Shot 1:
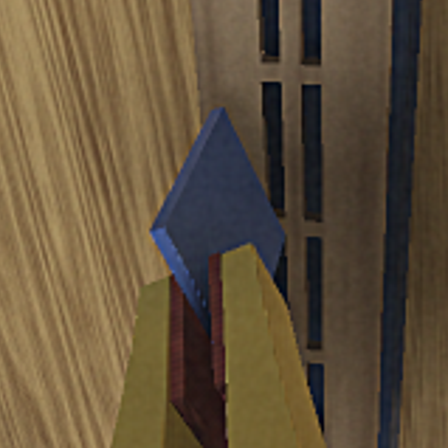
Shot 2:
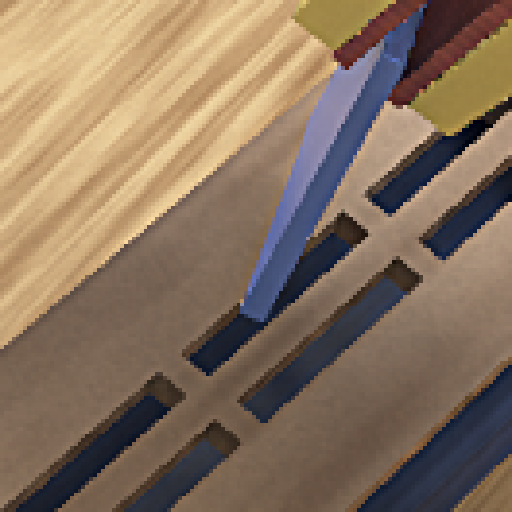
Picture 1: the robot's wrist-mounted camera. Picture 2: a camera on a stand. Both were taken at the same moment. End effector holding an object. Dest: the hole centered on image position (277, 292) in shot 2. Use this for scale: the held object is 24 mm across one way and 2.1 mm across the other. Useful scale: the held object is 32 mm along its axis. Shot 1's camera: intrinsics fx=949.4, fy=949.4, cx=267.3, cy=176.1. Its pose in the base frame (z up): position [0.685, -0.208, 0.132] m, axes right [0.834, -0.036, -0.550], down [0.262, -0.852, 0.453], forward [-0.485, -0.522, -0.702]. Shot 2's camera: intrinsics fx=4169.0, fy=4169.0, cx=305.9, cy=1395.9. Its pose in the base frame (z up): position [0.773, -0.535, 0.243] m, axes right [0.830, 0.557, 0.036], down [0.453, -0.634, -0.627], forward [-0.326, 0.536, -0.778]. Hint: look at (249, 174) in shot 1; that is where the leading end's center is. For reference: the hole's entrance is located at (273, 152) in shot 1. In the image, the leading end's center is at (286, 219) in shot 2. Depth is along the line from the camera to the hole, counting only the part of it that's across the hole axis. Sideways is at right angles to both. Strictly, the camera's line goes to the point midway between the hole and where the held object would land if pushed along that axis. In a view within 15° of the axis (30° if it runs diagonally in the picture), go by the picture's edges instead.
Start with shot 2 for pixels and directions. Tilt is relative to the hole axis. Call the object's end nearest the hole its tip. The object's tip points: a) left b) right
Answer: a

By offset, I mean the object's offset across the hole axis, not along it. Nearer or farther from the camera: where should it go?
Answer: nearer

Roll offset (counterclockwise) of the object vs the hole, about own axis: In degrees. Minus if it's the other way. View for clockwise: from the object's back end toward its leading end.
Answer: 21

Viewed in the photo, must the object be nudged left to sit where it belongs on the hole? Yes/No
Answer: No

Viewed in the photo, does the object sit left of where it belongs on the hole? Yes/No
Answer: Yes
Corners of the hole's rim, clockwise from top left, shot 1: (261, 81), (281, 82), (285, 219), (267, 217)
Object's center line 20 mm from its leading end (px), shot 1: (220, 250)
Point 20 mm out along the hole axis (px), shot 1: (244, 223)
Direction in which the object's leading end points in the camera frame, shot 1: [0.19, -0.52, 0.83]
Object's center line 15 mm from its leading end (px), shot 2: (350, 101)
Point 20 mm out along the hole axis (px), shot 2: (356, 135)
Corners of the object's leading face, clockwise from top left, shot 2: (310, 118), (332, 128), (261, 324), (239, 313)
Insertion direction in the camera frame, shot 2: [-0.33, 0.42, 0.84]
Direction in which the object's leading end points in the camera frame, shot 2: [-0.35, 0.40, 0.84]
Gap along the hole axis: 7 mm
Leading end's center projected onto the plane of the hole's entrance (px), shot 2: (258, 274)
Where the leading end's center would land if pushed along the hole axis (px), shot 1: (260, 150)

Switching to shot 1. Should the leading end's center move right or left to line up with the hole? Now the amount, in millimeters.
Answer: 2 mm right

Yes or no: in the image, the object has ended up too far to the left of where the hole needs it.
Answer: Yes
